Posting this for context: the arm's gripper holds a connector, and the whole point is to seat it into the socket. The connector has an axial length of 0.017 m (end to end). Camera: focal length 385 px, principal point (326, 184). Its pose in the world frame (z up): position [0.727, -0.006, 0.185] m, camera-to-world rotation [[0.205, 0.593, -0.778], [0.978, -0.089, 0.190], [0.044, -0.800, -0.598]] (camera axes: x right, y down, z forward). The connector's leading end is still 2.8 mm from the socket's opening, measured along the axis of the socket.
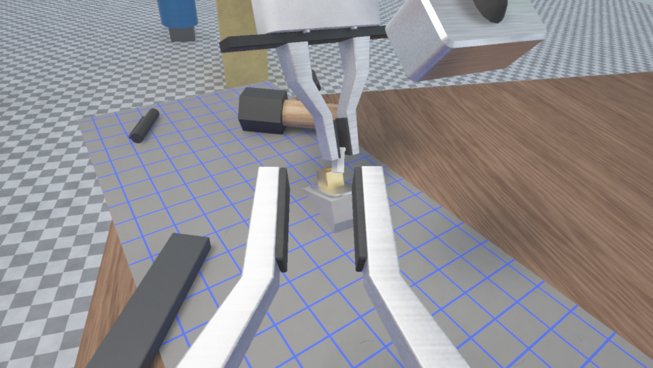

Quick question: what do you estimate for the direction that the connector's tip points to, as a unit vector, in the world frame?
[0.60, -0.13, -0.79]
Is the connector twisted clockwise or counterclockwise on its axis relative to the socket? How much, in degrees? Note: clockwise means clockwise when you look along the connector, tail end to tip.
Hard to tell from this view: somewhere between 25° clockwise and 15° counterclockwise. I'd look again from closer, or from another side.
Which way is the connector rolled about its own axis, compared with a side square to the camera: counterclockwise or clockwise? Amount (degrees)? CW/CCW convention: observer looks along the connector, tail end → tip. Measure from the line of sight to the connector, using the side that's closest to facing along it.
Can't tell exactly from this view: probably between 6° clockwise and 34° counterclockwise. I'd look again from closer, or from another side.
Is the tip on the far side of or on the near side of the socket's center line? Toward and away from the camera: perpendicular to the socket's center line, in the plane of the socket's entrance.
near side
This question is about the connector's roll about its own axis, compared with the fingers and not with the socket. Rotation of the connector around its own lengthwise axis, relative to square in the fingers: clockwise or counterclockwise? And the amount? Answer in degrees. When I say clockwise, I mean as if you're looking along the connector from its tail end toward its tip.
Unclear from this view: somewhere between 17° clockwise and 22° counterclockwise. I'd look again from closer, or from another side.
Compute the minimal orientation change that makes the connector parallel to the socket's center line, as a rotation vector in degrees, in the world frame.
[12, 12, 7]
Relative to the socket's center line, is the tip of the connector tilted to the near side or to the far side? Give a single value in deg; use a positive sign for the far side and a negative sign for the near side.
-15
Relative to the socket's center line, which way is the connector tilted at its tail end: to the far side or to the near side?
far side
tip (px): (337, 172)
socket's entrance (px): (328, 169)
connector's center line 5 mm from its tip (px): (337, 165)
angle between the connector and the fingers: 18°
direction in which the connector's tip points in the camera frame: [-0.03, 1.00, -0.02]
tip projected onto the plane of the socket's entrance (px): (338, 176)
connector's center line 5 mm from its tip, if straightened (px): (336, 165)
